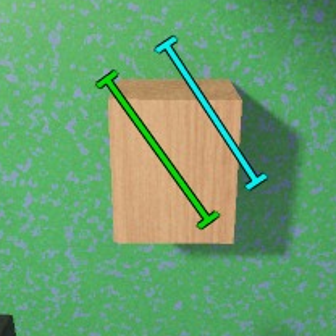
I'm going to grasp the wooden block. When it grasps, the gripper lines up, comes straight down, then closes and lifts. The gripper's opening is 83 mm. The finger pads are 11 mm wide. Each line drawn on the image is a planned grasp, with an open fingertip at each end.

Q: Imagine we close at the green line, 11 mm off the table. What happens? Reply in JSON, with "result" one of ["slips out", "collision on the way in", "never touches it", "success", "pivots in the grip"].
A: {"result": "success"}
